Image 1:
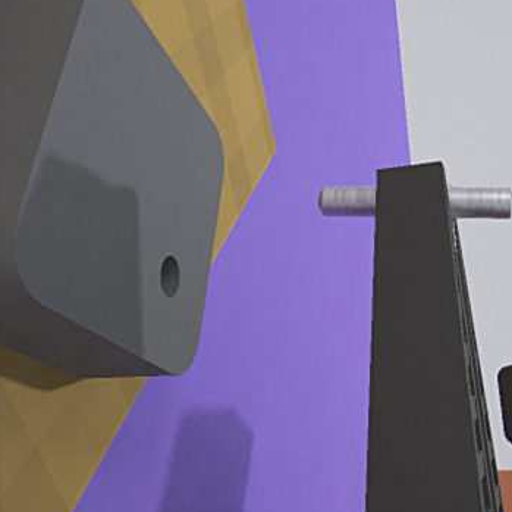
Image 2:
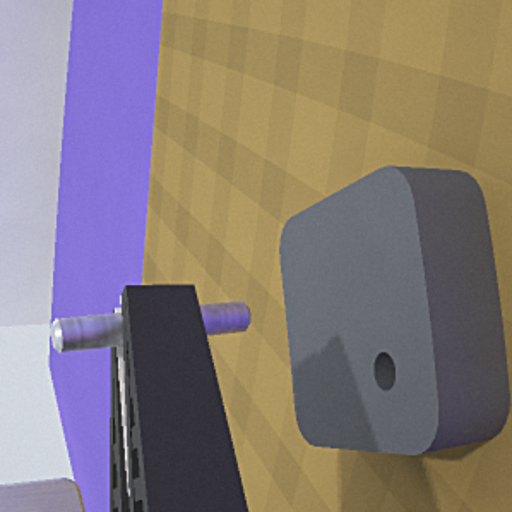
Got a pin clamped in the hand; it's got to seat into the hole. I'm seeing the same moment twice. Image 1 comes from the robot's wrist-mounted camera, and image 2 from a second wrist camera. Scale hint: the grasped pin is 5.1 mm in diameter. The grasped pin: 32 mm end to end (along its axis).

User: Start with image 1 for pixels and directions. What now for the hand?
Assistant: Tilt the pin's rear end 4° toward the top of the picture and 2° nearer to the camera, pivoting on its tip. Move the pin 11.0 mm toward the bottom of the picture and 3.5 mm nearer to the camera. Then push it straight in.
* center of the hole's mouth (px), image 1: (170, 276)
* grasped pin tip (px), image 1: (320, 201)
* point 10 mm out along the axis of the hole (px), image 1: (228, 273)
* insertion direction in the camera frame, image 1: [-0.99, 0.06, 0.11]
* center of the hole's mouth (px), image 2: (384, 371)
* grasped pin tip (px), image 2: (245, 315)
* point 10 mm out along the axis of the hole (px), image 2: (336, 377)
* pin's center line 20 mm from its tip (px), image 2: (129, 328)
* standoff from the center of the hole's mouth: 25.0 mm
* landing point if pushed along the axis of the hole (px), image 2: (373, 307)
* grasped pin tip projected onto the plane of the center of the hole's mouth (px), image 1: (177, 210)
